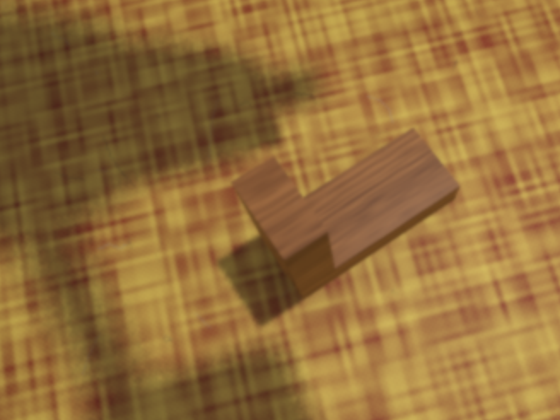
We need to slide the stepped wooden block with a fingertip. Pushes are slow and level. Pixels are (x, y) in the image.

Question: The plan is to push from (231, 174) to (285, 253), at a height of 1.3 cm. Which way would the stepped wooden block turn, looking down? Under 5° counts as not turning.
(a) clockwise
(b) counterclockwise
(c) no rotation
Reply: b
